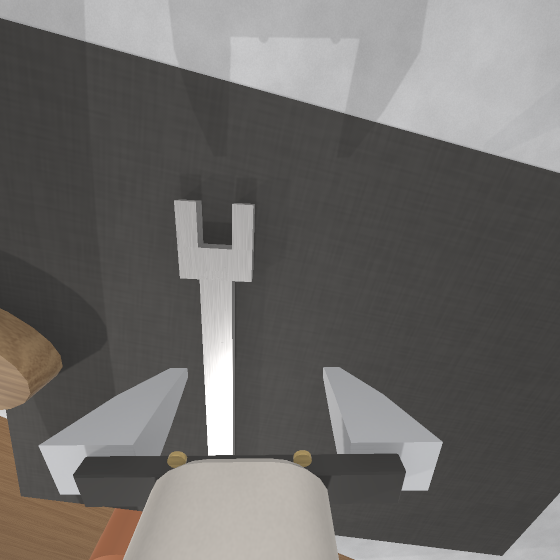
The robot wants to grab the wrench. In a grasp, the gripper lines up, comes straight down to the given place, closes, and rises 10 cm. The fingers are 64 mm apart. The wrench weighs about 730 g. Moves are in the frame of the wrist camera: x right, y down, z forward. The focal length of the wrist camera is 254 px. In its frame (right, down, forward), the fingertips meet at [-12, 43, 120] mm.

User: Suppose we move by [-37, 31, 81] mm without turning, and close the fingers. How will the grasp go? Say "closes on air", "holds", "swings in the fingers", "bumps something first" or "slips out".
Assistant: closes on air

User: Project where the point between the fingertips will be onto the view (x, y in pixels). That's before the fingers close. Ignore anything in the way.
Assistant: [219, 373]
